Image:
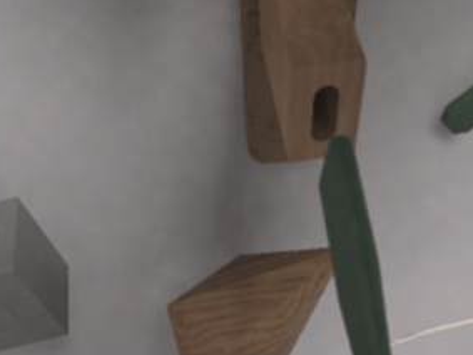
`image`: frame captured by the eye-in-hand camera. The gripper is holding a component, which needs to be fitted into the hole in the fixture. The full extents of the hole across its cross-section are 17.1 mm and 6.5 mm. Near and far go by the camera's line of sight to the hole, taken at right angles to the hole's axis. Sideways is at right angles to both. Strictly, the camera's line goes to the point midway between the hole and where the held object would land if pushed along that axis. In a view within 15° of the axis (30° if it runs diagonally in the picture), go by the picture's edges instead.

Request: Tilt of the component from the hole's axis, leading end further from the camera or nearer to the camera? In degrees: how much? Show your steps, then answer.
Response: If it were straight, the component would be seen about 45° from end-on
It's seen about 41° from end-on
Its rear end leans 45 - 41 = 4° nearer to the camera, so its leading end points further from the camera
Answer: further, 4 deg
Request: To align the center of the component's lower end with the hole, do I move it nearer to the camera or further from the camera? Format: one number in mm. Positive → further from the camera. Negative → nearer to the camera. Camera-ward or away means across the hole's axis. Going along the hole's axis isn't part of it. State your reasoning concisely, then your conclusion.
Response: Leading end at (332, 153), hole at (324, 114)
Gap along the axis ≈ 21.8 mm
Pushed straight in, it lands at (315, 90)
Its miss has a component of 26.6 px nearer to the camera
Scale that way ≈ 3.22 px/mm
Offset = 26.6 / 3.22 = 8.3 mm
Answer: 8.3
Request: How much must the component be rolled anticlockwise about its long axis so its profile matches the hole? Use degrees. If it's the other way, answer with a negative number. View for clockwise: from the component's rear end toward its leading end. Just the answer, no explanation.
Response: 8
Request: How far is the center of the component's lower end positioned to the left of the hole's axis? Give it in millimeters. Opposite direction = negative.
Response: 0.7
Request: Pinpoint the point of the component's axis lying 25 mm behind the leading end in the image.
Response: (348, 234)
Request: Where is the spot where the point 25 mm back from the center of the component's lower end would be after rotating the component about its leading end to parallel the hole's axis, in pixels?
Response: (356, 238)
